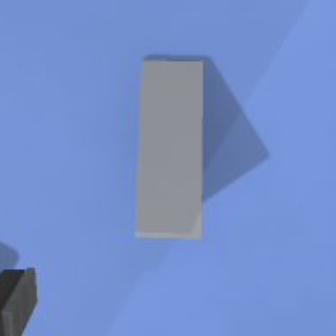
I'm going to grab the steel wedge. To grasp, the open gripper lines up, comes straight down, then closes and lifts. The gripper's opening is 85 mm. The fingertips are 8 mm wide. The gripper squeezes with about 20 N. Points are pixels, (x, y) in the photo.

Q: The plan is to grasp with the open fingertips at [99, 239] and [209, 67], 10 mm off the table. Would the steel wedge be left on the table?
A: Yes.
